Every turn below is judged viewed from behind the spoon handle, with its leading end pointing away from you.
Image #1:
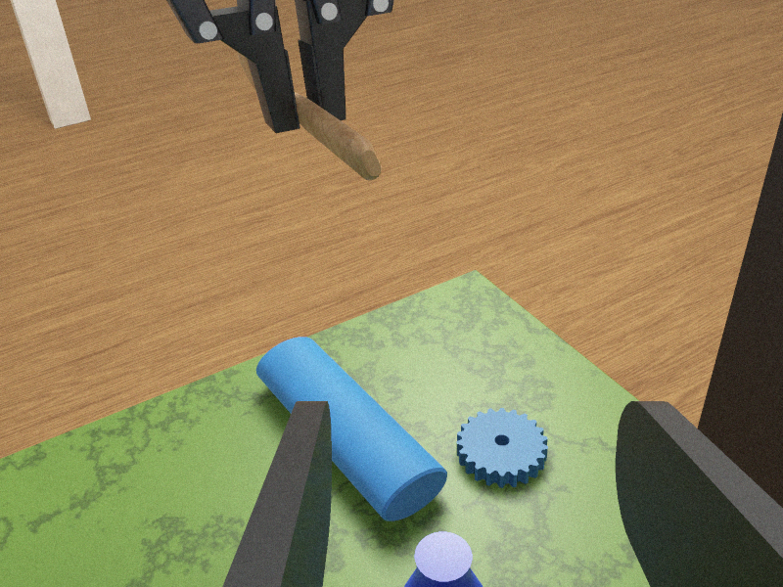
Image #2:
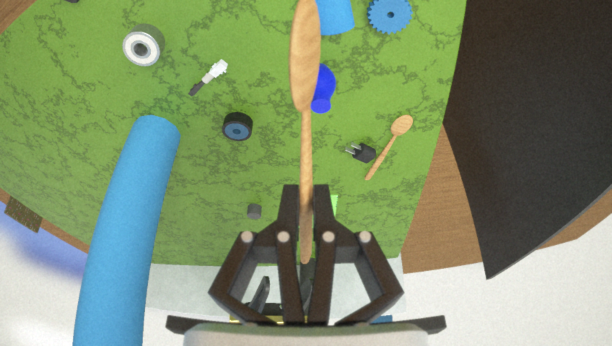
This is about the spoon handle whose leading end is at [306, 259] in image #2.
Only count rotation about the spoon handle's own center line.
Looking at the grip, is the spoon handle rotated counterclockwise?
No
